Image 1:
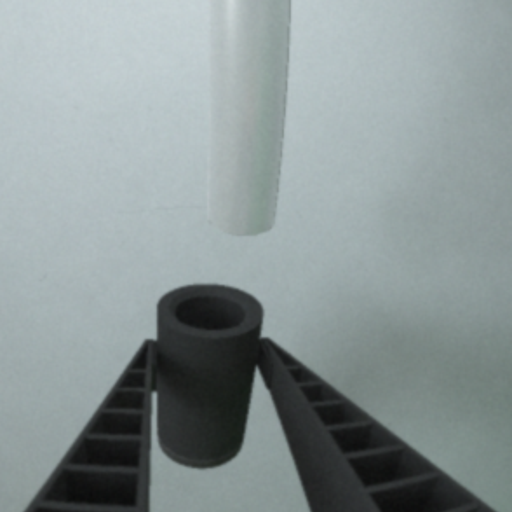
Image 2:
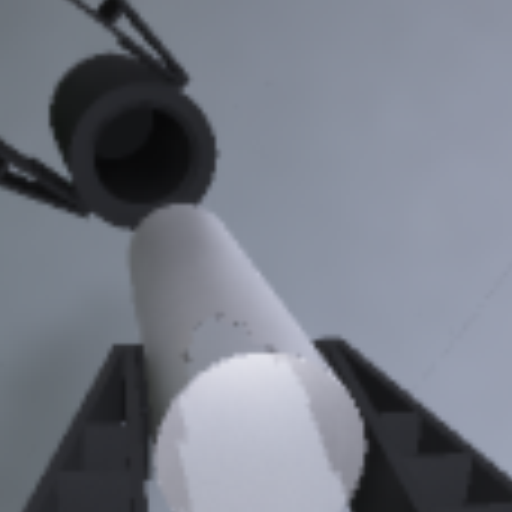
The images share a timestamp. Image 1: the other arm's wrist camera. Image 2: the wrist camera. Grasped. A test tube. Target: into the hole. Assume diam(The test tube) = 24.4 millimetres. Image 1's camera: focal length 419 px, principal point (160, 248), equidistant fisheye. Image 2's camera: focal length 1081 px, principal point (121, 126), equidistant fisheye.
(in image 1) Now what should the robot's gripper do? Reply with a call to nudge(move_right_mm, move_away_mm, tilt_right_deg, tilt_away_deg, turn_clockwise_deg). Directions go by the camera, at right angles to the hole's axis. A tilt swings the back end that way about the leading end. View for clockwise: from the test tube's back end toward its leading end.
nudge(-8.7, -15.5, 0, 10, 0)
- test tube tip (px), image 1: (240, 220)
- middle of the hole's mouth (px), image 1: (210, 307)
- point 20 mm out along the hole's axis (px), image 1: (213, 254)
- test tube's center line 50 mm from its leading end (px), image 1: (248, 79)
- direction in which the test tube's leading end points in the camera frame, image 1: [0.02, 0.85, 0.53]
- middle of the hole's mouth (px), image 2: (143, 158)
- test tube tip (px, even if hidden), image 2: (180, 255)
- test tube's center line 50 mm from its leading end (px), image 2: (199, 303)
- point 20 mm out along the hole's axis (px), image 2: (157, 175)
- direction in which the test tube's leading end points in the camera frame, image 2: [-0.02, -0.06, 1.00]
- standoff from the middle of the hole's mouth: 27.3 mm
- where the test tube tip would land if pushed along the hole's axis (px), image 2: (159, 224)
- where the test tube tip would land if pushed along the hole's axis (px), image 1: (235, 289)
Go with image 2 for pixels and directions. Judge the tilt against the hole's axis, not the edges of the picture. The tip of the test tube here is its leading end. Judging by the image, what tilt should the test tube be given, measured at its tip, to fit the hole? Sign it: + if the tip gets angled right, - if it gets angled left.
-7.0°
